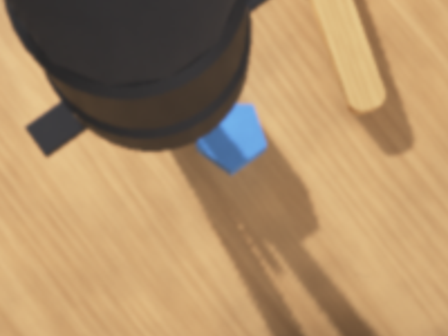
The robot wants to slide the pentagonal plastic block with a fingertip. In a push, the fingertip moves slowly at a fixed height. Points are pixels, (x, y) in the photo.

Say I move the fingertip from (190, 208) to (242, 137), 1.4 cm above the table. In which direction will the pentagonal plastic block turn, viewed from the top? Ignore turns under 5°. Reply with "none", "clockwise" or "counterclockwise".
counterclockwise
